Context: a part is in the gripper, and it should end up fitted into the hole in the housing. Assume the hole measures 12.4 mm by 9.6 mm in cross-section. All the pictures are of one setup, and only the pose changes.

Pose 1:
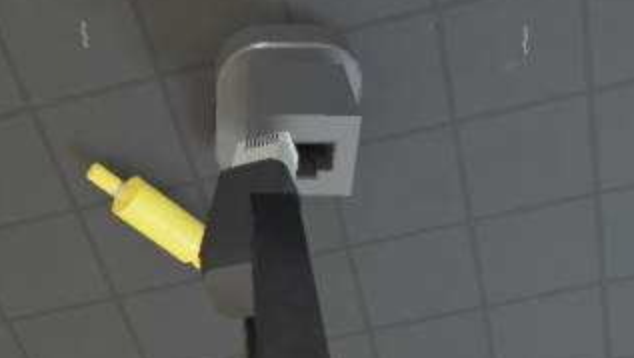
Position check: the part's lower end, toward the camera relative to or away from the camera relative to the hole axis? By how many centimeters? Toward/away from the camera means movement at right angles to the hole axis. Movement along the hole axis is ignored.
0.7 cm toward
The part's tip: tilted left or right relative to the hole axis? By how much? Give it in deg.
11° right
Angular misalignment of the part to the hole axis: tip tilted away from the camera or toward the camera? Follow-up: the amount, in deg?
5° away
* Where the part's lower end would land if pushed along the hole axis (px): (266, 139)
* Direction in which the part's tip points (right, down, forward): [0.19, -0.40, 0.89]
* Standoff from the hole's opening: 0.4 cm

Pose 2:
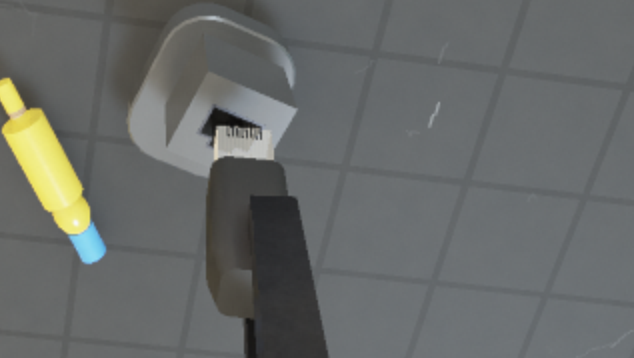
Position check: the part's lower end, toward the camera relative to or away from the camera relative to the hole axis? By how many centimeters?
0.3 cm toward
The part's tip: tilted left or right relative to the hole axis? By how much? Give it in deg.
4° right
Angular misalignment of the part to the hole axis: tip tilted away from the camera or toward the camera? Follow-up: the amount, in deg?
5° toward
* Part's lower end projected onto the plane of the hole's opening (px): (238, 117)
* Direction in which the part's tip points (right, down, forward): [0.02, -0.46, 0.89]
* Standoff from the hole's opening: 1.0 cm

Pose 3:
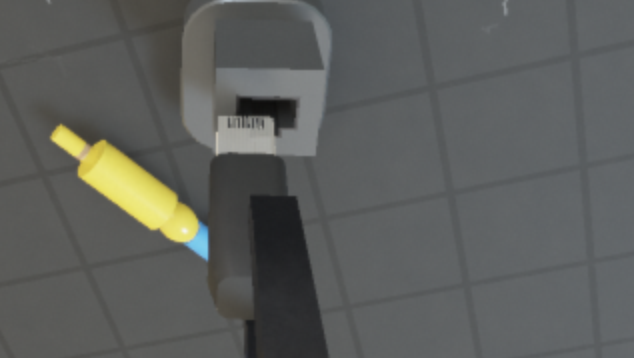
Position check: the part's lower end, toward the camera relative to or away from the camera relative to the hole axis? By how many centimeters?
0.2 cm away
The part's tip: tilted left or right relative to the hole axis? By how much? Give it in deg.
2° right
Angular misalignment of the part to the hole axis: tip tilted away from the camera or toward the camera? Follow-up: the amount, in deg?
5° toward
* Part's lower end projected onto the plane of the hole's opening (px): (244, 121)
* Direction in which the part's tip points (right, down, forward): [0.03, -0.54, 0.84]
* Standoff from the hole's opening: 0.2 cm

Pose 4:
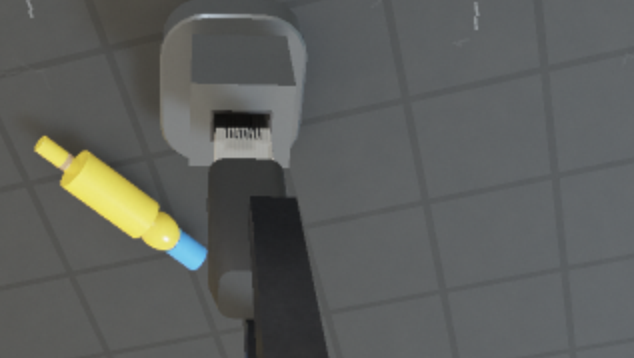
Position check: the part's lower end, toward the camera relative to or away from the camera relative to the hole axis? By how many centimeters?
0.0 cm
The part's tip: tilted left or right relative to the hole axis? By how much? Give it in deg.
0°
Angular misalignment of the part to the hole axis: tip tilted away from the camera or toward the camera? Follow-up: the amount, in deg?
0°
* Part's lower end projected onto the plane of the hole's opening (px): (241, 126)
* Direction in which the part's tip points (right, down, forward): [0.02, -0.46, 0.89]
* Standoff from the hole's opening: 0.5 cm

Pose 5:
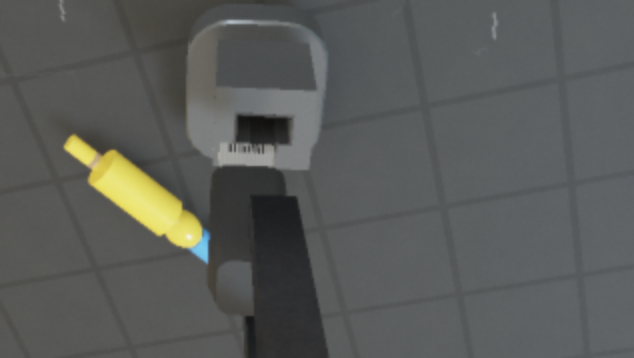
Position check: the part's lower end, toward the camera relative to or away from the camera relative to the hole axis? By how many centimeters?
0.1 cm toward
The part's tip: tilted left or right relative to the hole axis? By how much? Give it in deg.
1° left
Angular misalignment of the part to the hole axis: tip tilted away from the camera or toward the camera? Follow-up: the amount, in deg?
7° away
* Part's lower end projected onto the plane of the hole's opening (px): (245, 128)
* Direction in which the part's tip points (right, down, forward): [0.05, -0.34, 0.94]
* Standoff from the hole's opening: 1.1 cm

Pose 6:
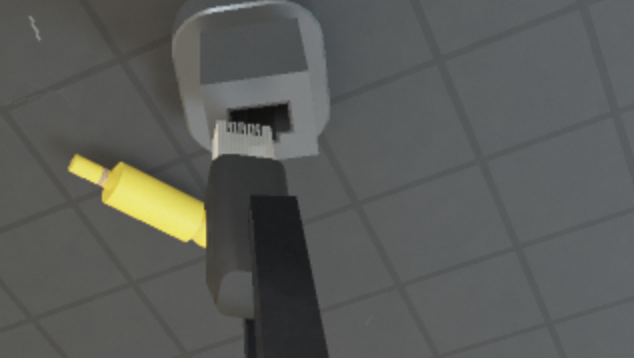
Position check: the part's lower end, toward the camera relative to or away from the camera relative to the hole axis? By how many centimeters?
0.3 cm away
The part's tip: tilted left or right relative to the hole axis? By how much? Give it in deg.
0°
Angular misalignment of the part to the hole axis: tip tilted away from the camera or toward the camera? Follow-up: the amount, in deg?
0°
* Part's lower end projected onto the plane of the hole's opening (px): (241, 134)
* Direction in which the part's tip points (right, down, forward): [0.01, -0.49, 0.87]
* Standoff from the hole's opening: 0.0 cm

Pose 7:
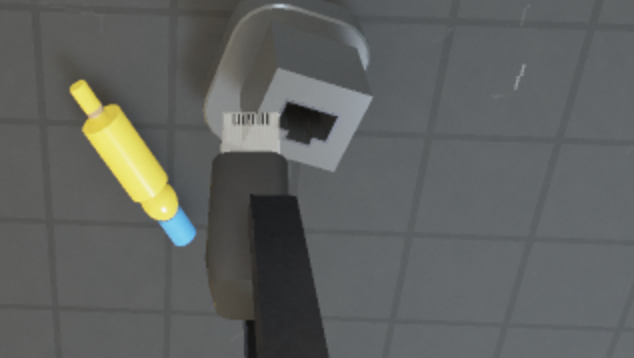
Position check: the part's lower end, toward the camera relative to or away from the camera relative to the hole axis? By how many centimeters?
0.8 cm toward
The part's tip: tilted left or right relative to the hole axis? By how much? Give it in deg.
4° right
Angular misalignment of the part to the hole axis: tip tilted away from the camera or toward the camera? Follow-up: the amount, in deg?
7° toward
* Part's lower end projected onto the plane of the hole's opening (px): (249, 99)
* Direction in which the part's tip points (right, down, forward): [0.08, -0.57, 0.81]
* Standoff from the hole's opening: 0.9 cm

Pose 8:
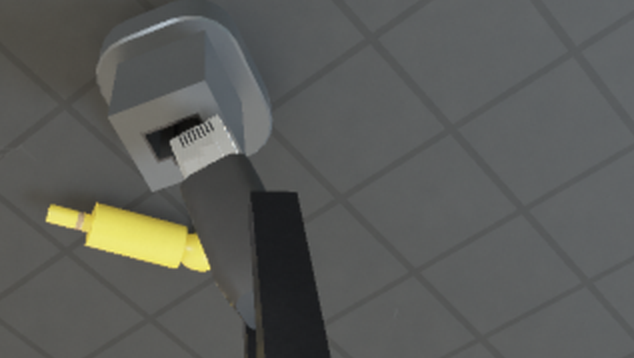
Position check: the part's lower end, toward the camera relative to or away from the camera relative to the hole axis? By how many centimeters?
0.2 cm toward
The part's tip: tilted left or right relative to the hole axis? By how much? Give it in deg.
17° left
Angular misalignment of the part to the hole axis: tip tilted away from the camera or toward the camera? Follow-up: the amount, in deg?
4° toward
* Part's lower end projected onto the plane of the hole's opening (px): (199, 131)
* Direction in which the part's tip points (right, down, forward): [-0.27, -0.51, 0.82]
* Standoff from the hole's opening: 0.2 cm
